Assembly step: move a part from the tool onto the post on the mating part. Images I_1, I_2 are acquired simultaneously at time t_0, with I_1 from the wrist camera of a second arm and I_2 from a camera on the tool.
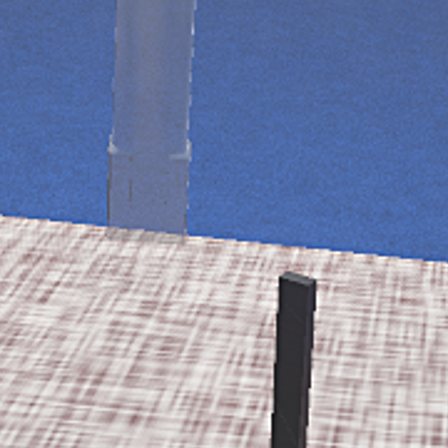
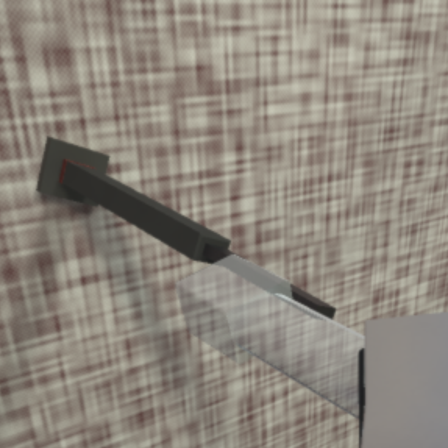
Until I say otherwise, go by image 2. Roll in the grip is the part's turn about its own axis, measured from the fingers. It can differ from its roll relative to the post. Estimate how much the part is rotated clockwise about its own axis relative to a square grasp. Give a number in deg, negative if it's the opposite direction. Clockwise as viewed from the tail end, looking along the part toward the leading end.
3

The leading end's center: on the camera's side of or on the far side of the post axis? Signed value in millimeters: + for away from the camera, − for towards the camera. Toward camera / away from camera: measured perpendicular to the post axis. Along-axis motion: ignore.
-31.9

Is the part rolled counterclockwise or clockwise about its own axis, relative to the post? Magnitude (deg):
34° counterclockwise

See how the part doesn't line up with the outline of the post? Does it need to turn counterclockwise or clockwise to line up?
clockwise

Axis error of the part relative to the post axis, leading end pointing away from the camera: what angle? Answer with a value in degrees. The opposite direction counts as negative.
-1
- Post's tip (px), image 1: [298, 277]
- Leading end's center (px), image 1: [146, 231]
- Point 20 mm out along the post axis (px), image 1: [304, 172]
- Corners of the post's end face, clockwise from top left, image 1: [278, 276], [287, 270], [317, 279], [308, 285]
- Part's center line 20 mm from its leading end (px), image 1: [150, 128]
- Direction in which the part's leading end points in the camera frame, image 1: [-0.13, 0.88, 0.46]
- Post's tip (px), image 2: [325, 313]
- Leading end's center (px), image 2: [211, 293]
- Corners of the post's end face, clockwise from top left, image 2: [318, 305], [336, 308], [332, 321], [313, 318]
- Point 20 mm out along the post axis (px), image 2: [385, 346]
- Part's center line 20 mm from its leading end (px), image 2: [274, 328]
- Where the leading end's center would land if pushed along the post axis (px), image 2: [210, 292]
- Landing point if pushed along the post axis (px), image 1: [146, 233]

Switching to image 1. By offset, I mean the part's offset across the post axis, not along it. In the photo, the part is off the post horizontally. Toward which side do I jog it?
The right side

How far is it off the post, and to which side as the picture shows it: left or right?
27.8 mm to the left
